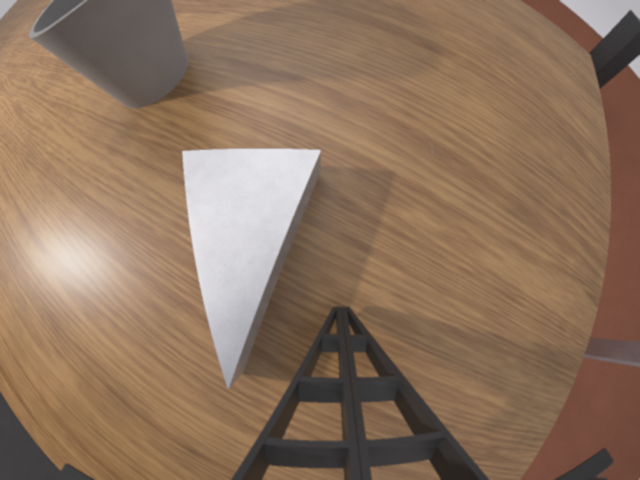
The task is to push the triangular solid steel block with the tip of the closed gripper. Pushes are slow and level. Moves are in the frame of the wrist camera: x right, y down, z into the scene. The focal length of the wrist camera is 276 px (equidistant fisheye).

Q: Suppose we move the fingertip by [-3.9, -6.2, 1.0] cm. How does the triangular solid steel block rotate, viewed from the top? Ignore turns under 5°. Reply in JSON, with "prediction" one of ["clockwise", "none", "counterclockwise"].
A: {"prediction": "counterclockwise"}
